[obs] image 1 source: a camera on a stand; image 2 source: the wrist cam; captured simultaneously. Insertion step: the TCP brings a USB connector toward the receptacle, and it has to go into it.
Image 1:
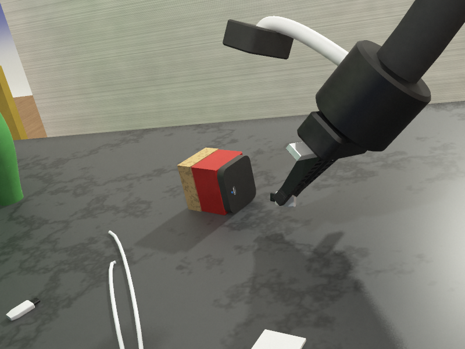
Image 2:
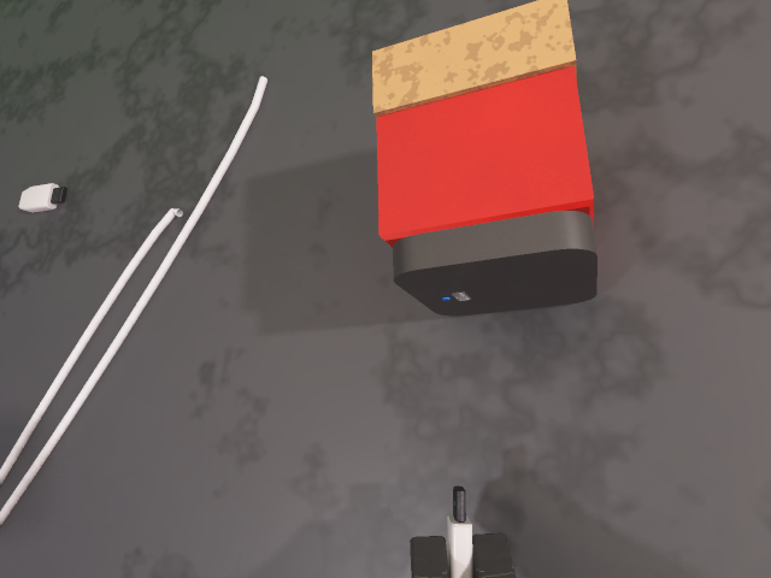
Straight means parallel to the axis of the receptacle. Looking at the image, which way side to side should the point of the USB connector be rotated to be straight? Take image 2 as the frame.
Left

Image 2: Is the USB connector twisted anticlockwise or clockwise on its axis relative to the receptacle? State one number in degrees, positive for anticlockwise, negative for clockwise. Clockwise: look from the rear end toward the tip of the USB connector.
-18

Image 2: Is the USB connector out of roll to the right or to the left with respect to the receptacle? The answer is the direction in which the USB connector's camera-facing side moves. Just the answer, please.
Right

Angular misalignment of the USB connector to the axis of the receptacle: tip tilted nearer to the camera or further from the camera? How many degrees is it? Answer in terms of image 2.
1° nearer
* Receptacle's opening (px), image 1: (234, 190)
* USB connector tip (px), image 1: (270, 196)
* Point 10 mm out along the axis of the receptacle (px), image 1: (242, 191)
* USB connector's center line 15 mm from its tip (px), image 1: (283, 199)
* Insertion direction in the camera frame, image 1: [-0.78, -0.10, 0.62]
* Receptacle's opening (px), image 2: (461, 296)
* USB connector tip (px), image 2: (459, 488)
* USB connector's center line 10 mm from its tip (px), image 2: (459, 533)
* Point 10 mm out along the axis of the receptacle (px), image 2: (464, 333)
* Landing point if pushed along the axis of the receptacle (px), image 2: (447, 296)
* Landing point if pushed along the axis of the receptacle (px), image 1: (232, 190)
